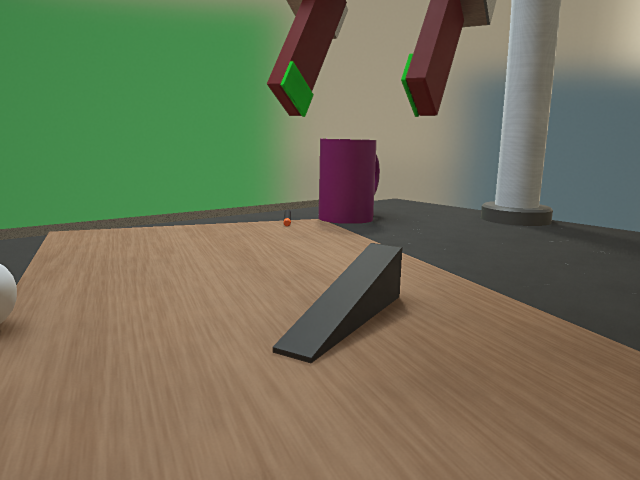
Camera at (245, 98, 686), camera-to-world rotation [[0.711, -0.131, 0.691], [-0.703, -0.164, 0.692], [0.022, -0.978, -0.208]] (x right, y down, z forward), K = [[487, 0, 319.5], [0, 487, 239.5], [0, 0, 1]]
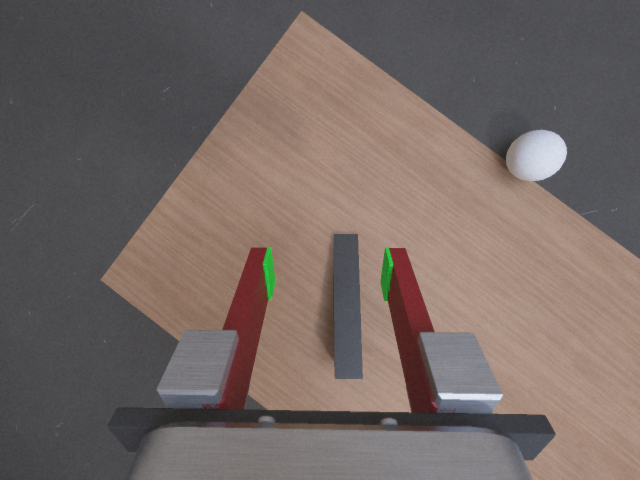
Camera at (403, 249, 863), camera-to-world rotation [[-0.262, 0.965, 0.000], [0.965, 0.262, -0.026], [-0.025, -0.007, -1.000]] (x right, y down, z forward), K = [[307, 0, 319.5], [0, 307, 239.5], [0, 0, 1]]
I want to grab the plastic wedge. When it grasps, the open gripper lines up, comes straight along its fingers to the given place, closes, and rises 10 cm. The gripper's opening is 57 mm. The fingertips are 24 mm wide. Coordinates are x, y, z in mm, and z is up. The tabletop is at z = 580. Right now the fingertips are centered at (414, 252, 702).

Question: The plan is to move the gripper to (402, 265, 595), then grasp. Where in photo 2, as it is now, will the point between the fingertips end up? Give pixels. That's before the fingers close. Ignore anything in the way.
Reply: (346, 246)

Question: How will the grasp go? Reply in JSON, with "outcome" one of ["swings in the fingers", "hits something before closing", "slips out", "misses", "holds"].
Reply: {"outcome": "slips out"}

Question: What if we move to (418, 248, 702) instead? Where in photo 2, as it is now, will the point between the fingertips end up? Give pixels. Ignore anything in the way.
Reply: (319, 271)

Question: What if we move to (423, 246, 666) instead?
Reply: (316, 271)

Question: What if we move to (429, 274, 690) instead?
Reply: (358, 298)

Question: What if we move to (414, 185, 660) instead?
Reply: (231, 233)
